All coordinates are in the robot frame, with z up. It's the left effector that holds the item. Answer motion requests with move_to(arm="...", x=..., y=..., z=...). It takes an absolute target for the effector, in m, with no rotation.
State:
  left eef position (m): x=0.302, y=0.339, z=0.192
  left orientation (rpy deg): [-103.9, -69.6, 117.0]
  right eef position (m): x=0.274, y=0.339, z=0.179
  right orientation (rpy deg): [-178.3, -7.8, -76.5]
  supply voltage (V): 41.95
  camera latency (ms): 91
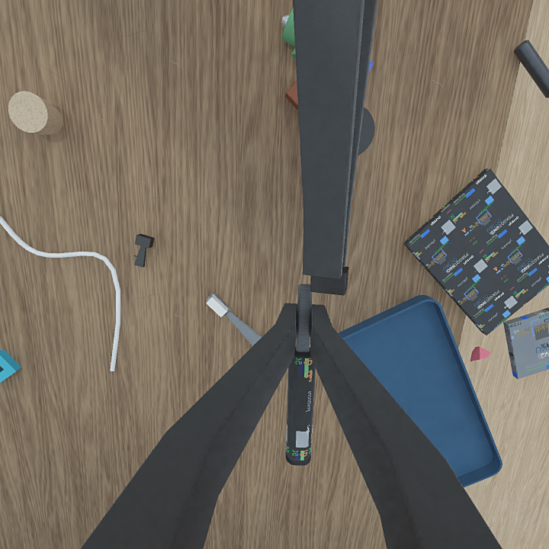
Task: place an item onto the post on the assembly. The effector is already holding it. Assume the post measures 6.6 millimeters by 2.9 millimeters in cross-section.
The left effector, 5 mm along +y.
move_to(arm="left", x=0.302, y=0.344, z=0.192)
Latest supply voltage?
41.95 V
